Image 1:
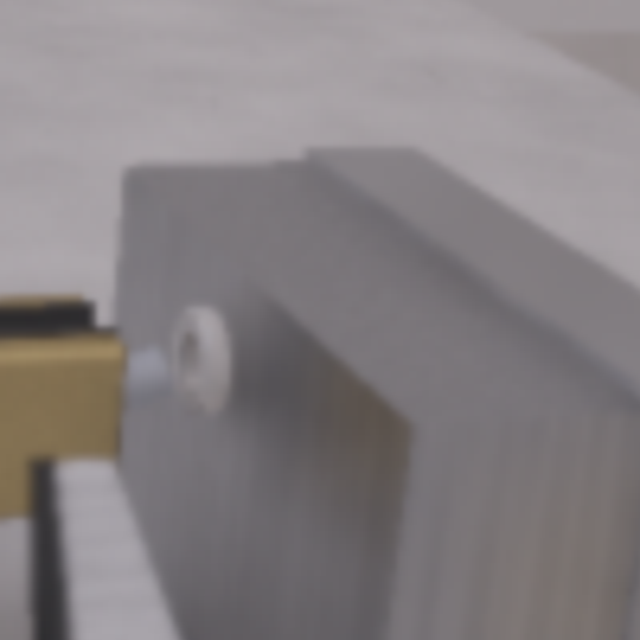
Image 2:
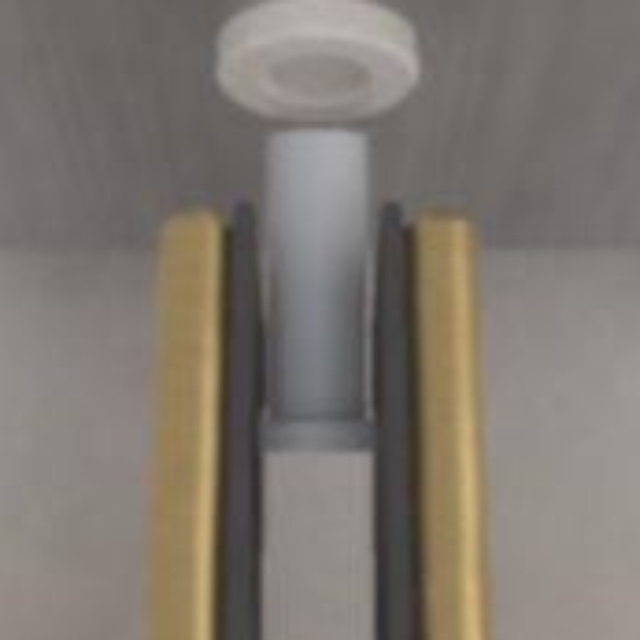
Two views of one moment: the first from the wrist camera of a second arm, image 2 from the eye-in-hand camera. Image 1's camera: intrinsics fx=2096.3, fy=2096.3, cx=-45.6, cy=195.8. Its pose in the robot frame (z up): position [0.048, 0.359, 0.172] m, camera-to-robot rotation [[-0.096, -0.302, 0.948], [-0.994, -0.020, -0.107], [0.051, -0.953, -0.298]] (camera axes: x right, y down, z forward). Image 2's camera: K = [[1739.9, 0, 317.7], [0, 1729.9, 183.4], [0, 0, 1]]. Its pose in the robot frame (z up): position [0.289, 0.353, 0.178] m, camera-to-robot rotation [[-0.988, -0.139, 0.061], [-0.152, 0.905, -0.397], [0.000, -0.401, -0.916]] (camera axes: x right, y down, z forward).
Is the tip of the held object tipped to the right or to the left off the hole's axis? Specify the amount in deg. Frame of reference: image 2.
0°
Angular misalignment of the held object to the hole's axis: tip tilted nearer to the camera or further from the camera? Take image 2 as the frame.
nearer
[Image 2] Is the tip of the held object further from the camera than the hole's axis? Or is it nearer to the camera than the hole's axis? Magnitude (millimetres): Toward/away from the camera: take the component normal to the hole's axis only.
1.2 mm further
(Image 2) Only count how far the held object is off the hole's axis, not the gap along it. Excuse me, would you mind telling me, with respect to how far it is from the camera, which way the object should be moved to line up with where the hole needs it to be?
Nearer the camera
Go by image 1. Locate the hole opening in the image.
(190, 361)
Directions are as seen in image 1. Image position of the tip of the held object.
(163, 371)
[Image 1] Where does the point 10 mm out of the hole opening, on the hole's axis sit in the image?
(117, 365)
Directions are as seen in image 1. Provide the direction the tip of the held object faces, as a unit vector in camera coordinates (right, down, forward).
[0.94, -0.31, 0.15]
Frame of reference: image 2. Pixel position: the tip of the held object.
(317, 137)
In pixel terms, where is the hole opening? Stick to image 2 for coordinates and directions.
(317, 81)
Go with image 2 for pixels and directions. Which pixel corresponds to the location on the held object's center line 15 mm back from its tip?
(317, 357)
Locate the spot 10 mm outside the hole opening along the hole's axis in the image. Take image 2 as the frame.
(317, 216)
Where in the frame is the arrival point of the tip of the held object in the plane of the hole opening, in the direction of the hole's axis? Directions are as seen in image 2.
(317, 89)
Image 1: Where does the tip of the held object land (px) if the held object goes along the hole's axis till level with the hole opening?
(189, 370)
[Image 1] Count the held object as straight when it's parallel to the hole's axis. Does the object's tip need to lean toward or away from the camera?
It needs to lean away from the camera.
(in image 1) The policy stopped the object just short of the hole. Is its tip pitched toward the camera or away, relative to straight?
Its tip is pitched toward the camera.
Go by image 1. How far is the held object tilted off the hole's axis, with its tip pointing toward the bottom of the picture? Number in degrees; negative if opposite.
-16
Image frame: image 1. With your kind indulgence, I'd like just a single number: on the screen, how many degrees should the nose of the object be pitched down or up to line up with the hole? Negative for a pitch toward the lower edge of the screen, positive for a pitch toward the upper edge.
-16°
